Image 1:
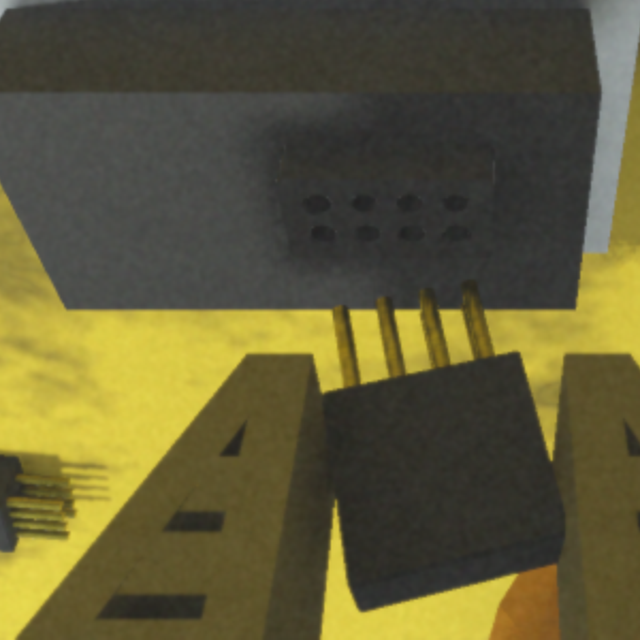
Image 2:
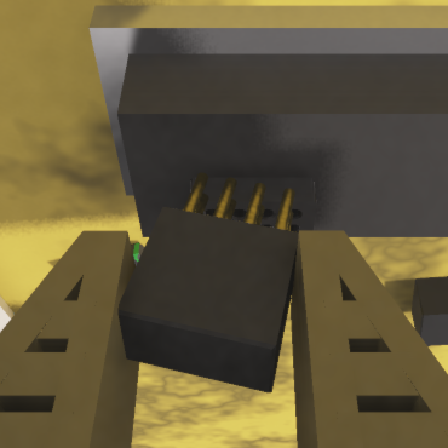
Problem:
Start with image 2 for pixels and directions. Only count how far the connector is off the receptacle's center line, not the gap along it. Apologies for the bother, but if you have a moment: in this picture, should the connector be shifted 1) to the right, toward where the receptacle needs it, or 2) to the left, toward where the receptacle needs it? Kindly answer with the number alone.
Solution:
1
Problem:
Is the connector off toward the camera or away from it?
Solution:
toward
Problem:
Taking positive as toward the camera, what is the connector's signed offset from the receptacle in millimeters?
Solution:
+9 mm
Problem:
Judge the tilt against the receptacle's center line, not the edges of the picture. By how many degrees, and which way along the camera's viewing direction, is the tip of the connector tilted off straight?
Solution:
8.9° away from the camera
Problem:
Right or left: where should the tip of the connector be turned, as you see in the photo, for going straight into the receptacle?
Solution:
left
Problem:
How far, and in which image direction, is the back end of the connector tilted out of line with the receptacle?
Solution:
13.2° to the left
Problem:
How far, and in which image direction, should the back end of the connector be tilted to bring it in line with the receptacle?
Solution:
13.2° to the right
